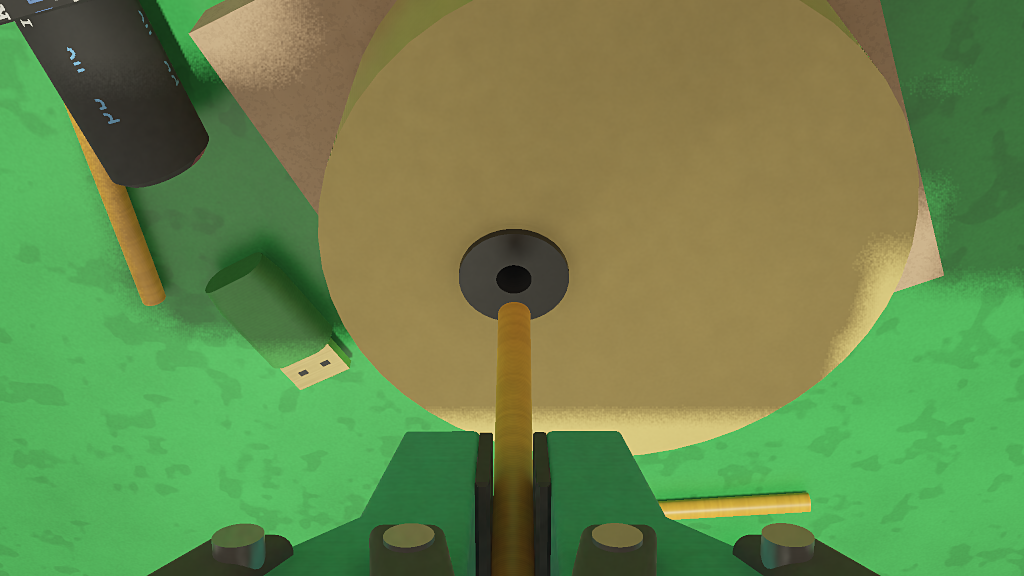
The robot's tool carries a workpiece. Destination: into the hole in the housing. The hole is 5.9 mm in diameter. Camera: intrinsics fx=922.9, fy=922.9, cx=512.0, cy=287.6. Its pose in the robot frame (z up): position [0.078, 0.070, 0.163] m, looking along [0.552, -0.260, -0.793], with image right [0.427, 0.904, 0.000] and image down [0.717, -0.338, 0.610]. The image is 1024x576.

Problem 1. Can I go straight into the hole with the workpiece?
Yes. It's lined up and straight, so slide it straight in.
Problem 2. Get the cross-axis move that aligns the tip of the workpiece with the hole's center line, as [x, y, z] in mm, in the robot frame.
[0.2, -0.1, 0.0]
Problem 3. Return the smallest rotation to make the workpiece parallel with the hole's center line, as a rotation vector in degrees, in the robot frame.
[0, 0, 0]
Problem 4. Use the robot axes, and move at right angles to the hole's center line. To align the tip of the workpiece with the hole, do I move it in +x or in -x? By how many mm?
+x, 0.2 mm
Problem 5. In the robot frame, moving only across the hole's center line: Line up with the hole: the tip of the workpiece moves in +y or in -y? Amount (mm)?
-y, 0.1 mm
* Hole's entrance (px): (513, 279)
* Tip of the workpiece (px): (514, 314)
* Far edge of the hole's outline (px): (513, 293)
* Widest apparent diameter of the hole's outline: 35 px
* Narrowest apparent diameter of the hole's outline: 28 px
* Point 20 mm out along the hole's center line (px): (514, 361)
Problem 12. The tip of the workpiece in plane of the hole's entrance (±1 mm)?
No
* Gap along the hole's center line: 9.5 mm
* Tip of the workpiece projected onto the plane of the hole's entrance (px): (514, 278)
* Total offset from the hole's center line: 0.3 mm
